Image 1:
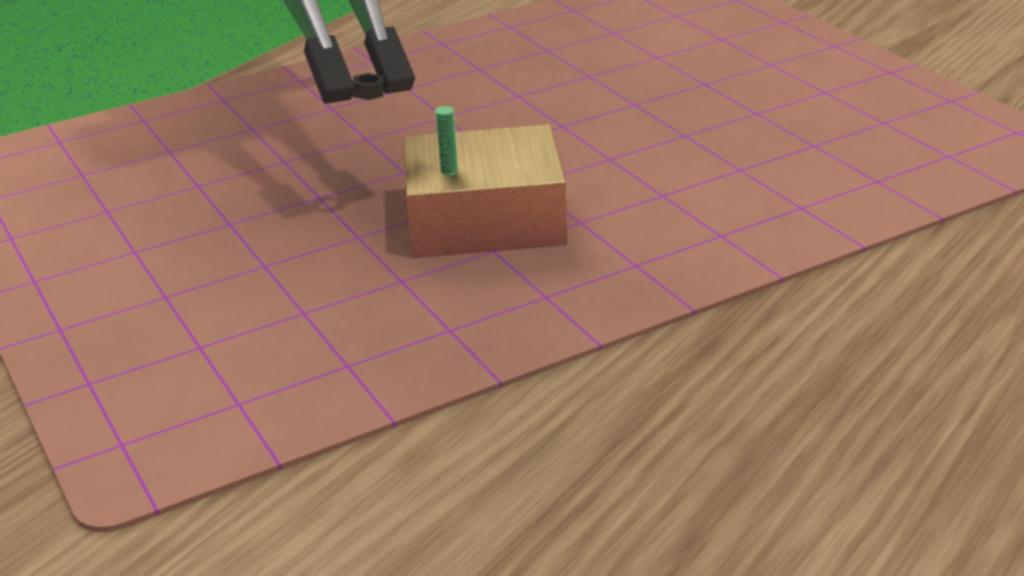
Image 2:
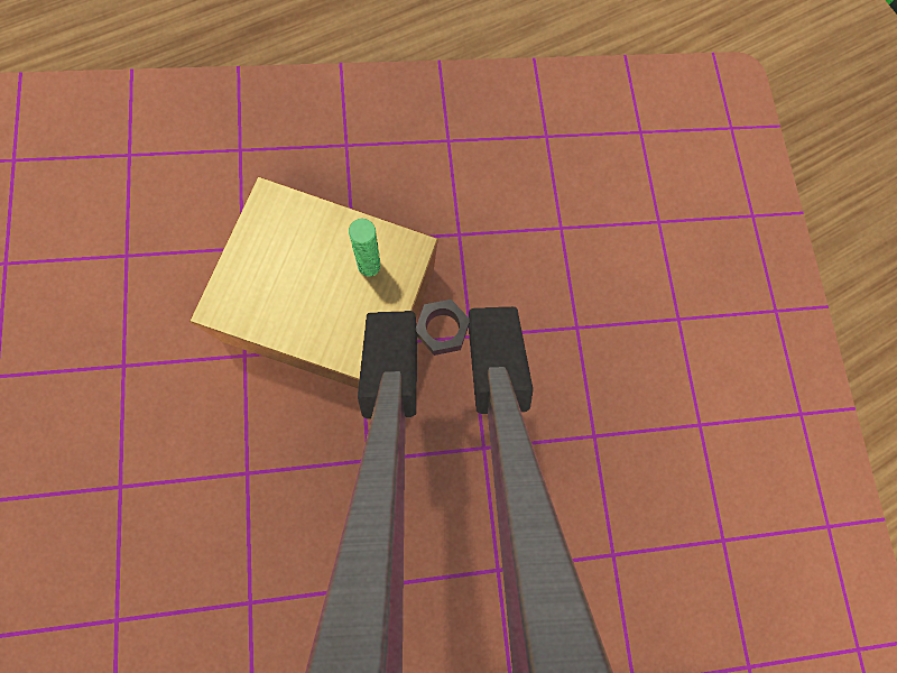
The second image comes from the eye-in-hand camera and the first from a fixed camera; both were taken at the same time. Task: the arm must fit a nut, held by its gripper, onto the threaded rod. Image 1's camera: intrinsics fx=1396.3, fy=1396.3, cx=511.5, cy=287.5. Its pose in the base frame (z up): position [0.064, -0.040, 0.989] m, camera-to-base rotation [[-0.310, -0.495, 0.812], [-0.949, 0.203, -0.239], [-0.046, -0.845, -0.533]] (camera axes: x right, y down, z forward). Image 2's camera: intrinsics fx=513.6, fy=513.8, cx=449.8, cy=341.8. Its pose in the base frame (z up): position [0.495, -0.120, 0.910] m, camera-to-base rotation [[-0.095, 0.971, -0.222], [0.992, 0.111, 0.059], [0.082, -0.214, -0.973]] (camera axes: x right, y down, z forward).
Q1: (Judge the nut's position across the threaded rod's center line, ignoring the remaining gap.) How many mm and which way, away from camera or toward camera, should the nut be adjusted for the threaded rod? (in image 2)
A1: 22.8 mm away from the camera.
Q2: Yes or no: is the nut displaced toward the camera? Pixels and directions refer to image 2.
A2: Yes
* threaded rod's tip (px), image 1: (444, 110)
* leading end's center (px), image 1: (368, 94)
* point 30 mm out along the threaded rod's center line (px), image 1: (437, 18)
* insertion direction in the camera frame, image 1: [0.05, 0.84, 0.53]
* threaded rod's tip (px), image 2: (362, 230)
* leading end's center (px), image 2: (442, 330)
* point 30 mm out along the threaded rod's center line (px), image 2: (345, 149)
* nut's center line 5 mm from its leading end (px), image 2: (442, 324)
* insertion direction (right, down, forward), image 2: [-0.08, 0.21, 0.97]
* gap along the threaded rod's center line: 0.5 mm
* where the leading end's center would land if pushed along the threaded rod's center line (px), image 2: (442, 331)
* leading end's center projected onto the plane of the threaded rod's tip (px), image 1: (368, 95)
